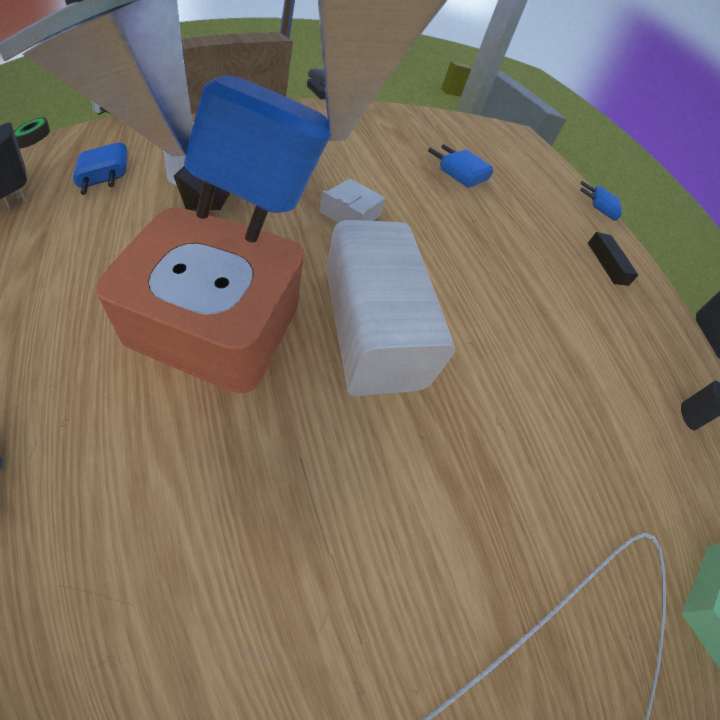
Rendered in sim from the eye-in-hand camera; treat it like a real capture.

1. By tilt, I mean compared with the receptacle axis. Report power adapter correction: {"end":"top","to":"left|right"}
{"end":"top","to":"left"}
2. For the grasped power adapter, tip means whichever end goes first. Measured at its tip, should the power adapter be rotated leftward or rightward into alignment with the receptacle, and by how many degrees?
Rightward, 15°
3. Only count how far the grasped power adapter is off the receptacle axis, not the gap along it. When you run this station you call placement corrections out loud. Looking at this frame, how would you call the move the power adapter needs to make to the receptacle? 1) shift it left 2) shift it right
1
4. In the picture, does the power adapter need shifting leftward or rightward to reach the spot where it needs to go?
It needs shifting leftward.
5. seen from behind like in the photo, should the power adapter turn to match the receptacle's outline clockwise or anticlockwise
clockwise
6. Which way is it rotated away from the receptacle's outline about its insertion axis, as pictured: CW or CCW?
CCW
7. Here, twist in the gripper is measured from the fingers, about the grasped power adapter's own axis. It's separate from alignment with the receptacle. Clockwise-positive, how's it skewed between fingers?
+13°
